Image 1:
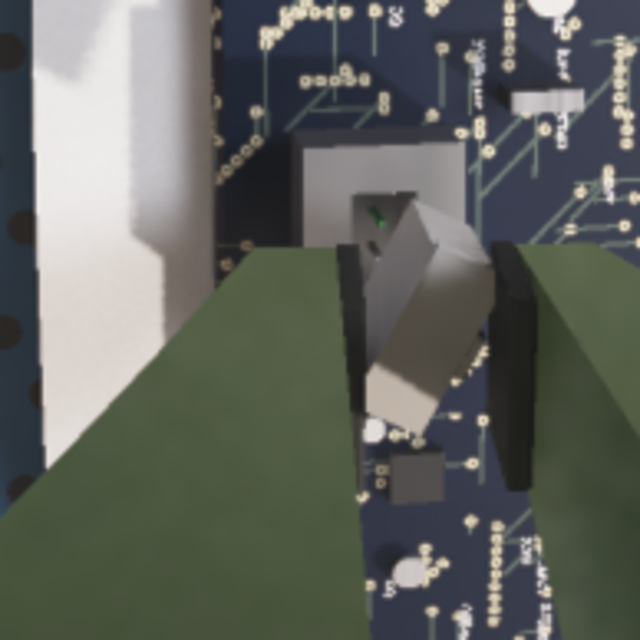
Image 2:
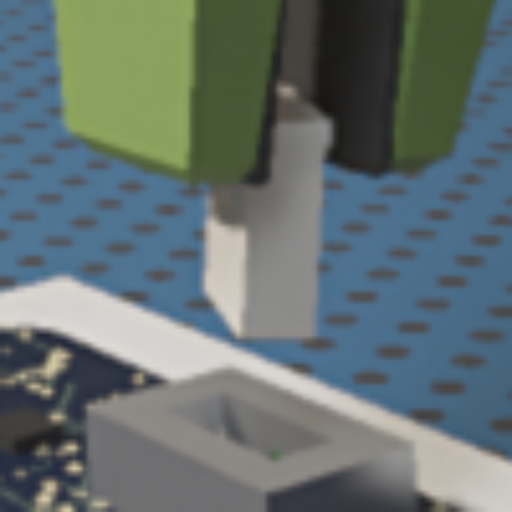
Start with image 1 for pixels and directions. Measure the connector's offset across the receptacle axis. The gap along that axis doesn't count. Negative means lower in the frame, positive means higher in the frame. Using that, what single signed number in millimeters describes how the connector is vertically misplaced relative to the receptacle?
+1.9 mm
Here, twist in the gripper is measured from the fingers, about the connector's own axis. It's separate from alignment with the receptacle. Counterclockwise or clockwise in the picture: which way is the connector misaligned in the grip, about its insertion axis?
clockwise
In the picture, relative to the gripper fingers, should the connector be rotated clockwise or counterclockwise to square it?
It should be rotated counterclockwise.
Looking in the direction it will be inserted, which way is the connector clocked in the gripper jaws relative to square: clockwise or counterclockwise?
Clockwise
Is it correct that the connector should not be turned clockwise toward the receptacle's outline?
Yes
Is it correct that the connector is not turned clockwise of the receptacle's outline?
No
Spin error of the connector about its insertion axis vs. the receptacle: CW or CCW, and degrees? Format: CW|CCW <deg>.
CW 27
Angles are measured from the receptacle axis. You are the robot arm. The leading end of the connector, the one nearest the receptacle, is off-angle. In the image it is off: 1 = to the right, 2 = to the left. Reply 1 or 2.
1
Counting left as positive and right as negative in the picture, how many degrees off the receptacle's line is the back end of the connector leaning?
5°
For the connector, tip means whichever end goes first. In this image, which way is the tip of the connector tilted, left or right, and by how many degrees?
Right, 5 degrees
